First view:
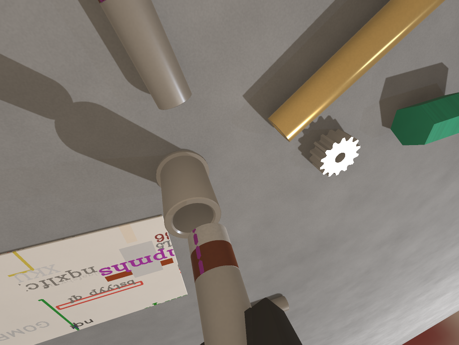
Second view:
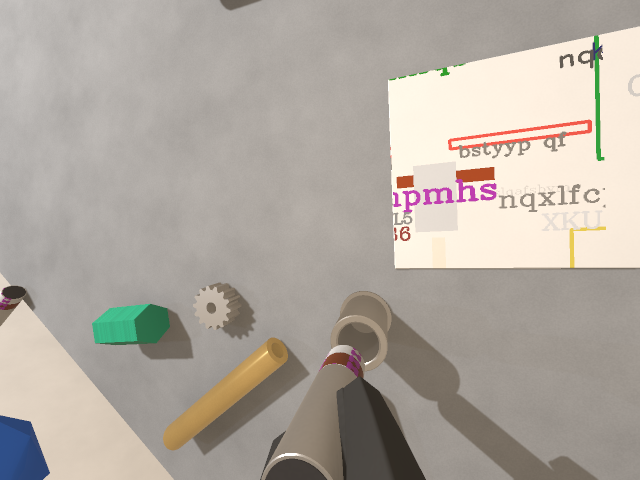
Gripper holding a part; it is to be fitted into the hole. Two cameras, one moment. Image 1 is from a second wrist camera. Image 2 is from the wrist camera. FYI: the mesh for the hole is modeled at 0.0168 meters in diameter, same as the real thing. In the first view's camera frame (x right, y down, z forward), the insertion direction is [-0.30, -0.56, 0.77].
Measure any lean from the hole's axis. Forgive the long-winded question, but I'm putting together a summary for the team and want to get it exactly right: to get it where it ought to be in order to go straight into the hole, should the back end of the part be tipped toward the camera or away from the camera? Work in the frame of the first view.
Toward
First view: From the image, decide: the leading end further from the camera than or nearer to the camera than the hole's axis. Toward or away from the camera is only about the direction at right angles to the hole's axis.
Nearer
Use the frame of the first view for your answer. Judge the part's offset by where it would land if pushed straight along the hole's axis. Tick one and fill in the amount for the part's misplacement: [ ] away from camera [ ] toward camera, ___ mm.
Toward camera, 3 mm
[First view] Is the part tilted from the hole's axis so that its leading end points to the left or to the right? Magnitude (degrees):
1° right
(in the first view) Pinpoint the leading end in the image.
x=207, y=234
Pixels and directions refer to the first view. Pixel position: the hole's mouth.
x=194, y=219
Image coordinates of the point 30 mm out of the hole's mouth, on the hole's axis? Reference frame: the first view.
x=210, y=292
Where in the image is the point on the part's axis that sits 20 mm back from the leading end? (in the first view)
x=221, y=291
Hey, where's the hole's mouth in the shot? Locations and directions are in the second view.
x=357, y=343
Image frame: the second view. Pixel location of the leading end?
x=345, y=364
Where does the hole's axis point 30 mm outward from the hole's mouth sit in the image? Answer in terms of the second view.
x=345, y=391
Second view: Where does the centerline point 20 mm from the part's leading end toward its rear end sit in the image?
x=334, y=395
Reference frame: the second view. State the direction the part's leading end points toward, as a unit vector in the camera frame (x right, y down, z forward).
[0.25, 0.06, 0.97]
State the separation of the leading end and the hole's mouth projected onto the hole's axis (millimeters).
11
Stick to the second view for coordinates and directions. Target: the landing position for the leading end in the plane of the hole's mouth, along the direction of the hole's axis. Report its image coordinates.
x=349, y=349
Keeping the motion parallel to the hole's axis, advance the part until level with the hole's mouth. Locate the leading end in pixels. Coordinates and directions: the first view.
x=201, y=213
